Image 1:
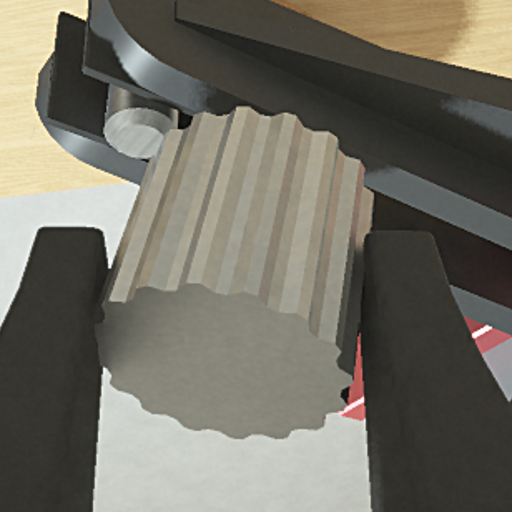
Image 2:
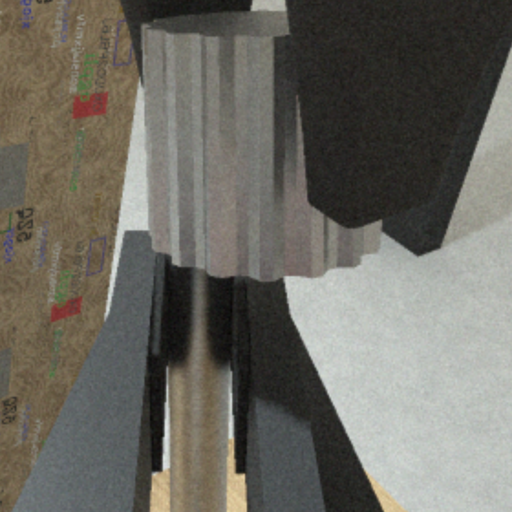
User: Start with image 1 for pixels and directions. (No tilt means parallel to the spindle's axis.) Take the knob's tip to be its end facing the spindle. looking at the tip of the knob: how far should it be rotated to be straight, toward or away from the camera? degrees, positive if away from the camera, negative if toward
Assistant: -5°
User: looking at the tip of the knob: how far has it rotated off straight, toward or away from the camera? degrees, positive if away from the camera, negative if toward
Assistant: +5°
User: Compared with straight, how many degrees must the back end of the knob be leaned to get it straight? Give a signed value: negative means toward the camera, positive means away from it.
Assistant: +5°
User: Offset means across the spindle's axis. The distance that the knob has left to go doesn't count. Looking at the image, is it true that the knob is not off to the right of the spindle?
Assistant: No
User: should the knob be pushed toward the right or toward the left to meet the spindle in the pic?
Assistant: toward the left
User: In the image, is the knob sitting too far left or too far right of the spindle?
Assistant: Right
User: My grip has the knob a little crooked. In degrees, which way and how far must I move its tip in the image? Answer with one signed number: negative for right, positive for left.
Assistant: 11°
